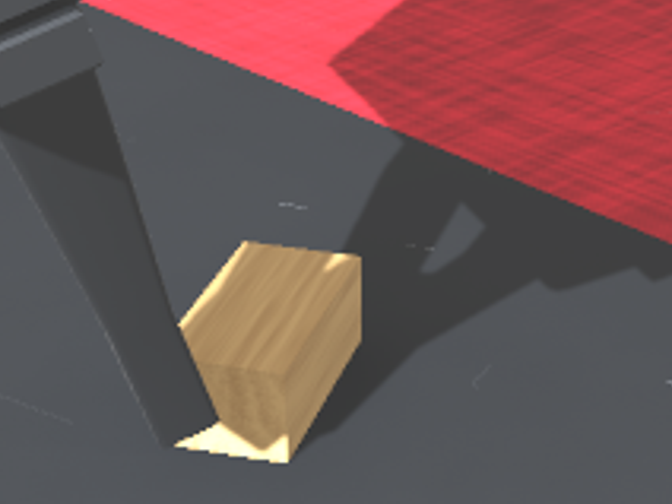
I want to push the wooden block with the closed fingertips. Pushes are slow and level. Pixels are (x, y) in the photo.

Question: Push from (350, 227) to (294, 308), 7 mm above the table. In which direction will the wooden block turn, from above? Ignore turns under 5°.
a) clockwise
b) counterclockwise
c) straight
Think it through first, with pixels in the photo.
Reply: In the photo, it goes mostly down.
The center of mass is at (264, 346). Projected to the push's height, it's at (264, 352).
The push's line passes through the center of mass.
Pushing down, through the center of mass, slides it with almost no turn.
Answer: c
